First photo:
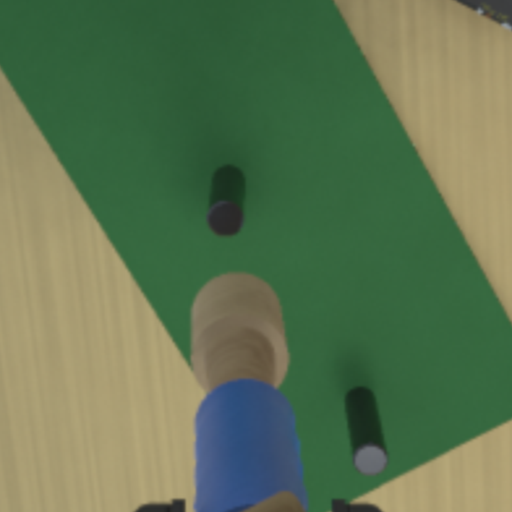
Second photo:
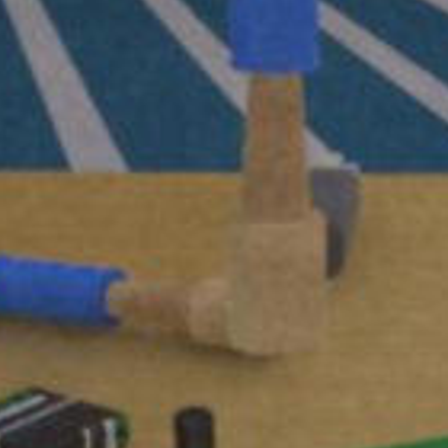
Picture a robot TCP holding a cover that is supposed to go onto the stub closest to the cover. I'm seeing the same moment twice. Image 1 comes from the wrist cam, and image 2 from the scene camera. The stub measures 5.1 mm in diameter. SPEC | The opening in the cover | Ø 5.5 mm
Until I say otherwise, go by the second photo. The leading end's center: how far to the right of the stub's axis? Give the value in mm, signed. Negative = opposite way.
10.3
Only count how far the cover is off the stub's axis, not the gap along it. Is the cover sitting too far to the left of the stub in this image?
No
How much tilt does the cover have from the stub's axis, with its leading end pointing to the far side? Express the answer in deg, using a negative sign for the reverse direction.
-2
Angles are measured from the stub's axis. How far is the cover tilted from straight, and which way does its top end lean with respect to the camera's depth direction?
2 degrees, top end away from the camera
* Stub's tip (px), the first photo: (225, 219)
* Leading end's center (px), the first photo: (236, 313)
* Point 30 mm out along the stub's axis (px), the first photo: (219, 292)
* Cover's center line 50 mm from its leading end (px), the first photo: (250, 498)
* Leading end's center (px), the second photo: (276, 341)
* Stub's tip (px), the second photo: (193, 412)
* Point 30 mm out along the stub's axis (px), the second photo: (185, 176)
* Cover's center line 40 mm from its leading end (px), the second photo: (274, 14)
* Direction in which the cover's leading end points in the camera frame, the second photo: [-0.01, 0.98, 0.19]
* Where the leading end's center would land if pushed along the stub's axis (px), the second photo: (278, 411)
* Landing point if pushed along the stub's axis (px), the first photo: (237, 291)
